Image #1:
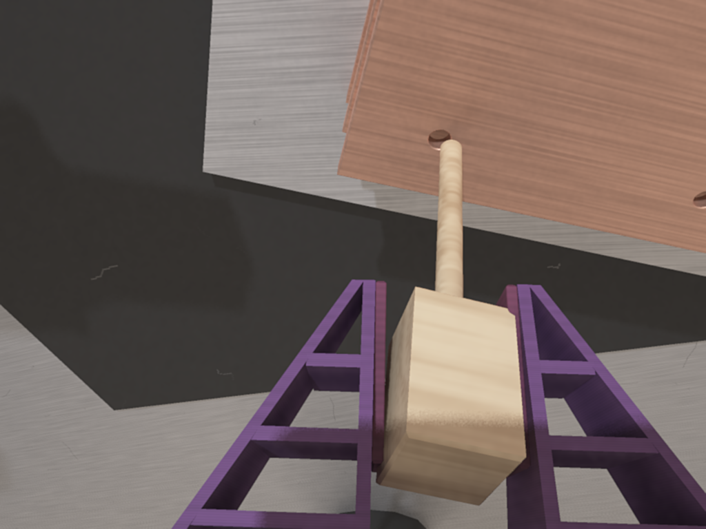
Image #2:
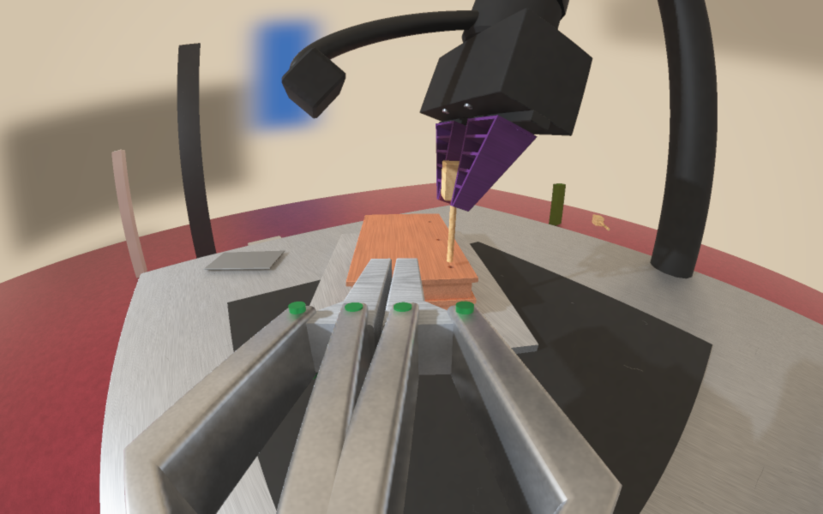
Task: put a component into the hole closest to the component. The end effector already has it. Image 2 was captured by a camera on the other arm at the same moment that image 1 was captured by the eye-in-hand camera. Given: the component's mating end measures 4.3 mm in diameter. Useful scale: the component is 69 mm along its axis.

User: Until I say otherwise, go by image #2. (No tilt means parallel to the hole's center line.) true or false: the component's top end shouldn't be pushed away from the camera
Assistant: false
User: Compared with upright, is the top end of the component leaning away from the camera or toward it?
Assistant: toward
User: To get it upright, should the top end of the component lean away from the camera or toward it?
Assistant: away
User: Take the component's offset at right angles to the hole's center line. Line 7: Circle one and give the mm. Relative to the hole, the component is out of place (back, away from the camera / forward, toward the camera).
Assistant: Back, away from the camera, 1.7 mm
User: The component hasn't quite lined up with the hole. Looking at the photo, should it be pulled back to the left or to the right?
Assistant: It should be pulled back to the right.
